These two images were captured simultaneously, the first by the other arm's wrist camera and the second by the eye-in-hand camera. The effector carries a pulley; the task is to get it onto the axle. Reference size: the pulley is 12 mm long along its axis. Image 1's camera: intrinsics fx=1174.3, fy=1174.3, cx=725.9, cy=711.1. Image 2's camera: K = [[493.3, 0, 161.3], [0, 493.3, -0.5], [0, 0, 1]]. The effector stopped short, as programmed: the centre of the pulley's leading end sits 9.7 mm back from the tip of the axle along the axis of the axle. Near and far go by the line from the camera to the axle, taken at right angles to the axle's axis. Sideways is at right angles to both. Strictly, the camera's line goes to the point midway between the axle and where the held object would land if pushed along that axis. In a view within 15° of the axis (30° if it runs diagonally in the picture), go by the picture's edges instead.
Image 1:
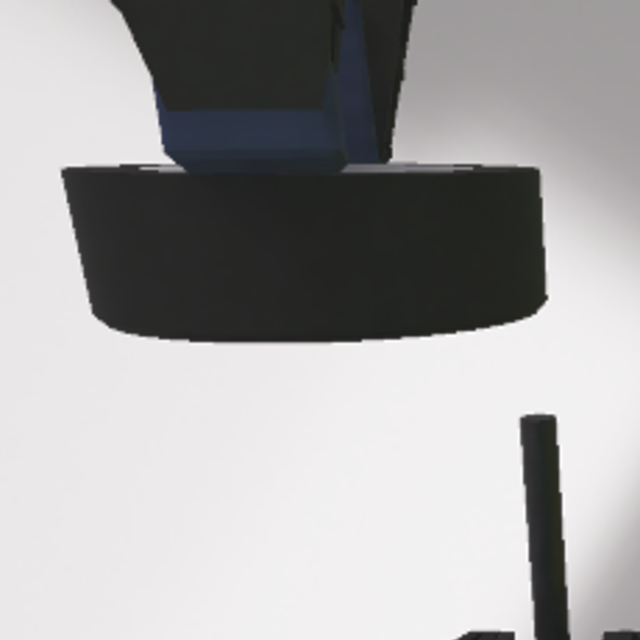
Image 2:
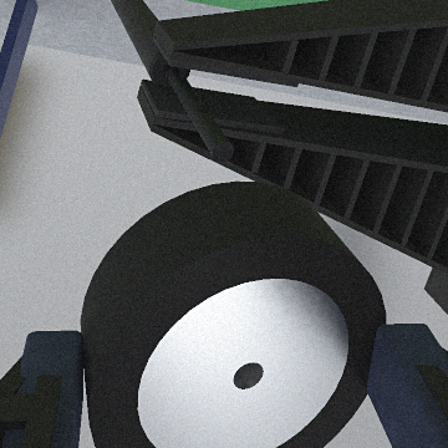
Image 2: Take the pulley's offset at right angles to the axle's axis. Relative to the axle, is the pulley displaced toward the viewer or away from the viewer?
Away from the viewer
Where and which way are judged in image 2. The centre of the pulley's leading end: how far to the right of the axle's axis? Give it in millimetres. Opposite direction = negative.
-11.0
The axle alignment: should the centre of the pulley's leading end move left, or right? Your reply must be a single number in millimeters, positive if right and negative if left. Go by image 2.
11.0
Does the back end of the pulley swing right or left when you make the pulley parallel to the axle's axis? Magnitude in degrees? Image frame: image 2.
left, 1°
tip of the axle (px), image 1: (537, 417)
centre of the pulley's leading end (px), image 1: (332, 311)
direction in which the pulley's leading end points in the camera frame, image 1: [-0.01, 0.90, 0.44]
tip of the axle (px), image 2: (223, 151)
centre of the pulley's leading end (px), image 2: (215, 298)
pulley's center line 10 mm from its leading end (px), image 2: (242, 361)
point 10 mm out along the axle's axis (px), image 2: (247, 189)
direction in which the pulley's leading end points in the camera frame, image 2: [-0.24, -0.23, 0.94]
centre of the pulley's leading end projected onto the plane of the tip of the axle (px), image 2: (196, 251)
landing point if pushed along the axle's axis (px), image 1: (346, 417)
